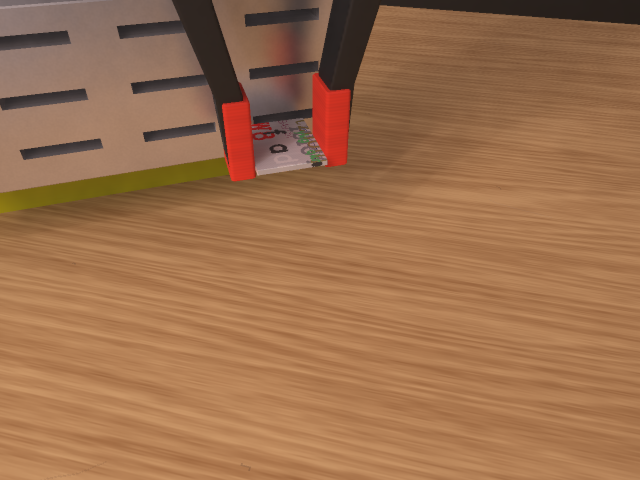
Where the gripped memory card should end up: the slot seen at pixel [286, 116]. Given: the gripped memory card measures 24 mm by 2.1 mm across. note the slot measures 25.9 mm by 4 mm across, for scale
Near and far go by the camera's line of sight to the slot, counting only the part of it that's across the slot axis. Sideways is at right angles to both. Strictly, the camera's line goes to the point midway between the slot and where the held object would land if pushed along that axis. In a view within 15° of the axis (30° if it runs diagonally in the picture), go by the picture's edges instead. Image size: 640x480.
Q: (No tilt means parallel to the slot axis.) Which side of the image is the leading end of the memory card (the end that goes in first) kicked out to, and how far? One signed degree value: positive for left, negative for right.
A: -2°
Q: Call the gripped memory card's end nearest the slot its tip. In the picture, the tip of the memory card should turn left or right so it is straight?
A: left
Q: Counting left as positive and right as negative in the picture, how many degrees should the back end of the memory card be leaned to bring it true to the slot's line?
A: -2°
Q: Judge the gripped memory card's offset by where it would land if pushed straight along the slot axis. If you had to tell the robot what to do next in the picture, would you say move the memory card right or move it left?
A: I'd say move it right.
